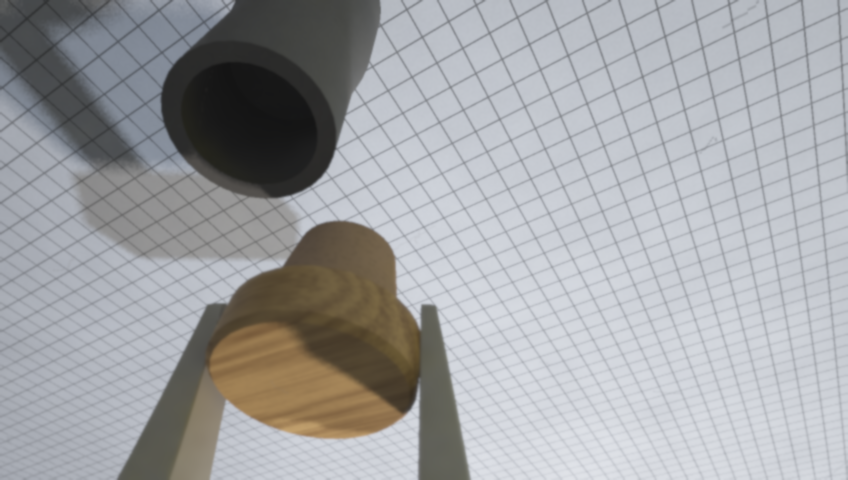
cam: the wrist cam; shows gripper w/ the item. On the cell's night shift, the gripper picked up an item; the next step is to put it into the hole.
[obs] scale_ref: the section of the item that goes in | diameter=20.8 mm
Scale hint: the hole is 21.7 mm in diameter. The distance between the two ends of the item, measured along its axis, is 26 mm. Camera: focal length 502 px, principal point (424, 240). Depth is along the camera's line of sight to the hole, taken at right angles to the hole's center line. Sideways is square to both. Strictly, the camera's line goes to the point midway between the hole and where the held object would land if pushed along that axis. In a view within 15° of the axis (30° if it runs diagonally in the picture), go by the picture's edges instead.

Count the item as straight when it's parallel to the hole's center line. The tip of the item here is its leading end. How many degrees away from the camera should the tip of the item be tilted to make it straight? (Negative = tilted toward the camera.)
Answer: 2°
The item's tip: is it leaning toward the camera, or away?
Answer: toward
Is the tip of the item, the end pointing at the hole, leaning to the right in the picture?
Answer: Yes
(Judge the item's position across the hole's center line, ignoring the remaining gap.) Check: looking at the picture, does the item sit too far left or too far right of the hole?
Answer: Too far right
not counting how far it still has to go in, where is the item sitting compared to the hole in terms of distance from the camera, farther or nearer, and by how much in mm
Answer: farther, 12.9 mm
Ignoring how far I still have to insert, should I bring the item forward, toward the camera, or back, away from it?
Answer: I should bring it forward.
